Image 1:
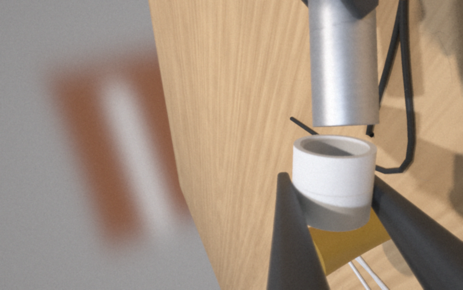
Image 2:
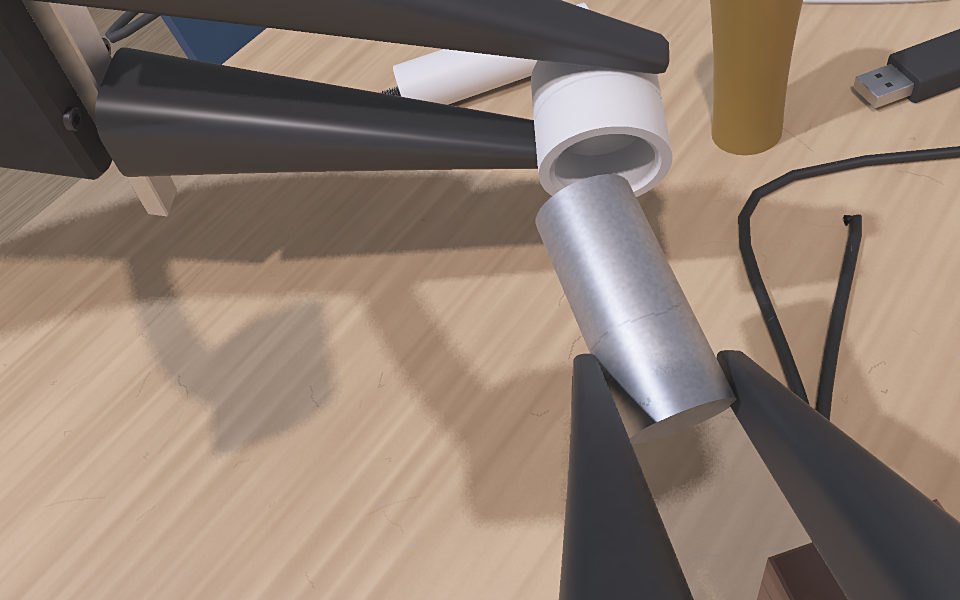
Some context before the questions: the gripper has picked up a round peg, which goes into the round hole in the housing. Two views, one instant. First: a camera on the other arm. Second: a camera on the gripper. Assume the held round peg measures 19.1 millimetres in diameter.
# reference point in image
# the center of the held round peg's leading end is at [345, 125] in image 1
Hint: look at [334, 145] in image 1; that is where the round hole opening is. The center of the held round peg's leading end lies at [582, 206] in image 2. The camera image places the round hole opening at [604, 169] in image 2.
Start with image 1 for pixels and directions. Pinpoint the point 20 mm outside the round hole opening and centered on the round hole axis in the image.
[338, 82]

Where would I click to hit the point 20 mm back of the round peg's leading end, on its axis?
[342, 58]

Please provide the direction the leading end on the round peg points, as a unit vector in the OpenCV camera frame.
[0.04, 1.00, 0.02]

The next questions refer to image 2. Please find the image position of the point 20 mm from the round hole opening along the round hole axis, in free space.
[616, 259]

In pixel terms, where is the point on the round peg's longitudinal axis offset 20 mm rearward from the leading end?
[624, 296]

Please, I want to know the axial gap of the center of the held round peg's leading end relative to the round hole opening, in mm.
7.7

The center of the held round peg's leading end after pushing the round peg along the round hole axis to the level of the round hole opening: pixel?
[578, 172]

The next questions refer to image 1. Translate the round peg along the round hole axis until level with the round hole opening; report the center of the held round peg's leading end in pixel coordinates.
[343, 149]

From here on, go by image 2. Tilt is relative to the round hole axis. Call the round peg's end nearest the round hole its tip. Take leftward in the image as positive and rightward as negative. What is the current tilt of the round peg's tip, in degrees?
16°

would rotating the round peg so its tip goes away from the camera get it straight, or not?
yes

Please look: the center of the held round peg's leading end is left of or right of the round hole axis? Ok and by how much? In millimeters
5.0 mm left

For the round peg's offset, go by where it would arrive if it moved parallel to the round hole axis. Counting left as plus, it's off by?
5.0 mm

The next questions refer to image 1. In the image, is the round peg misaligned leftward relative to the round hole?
No

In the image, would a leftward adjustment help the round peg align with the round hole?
Yes
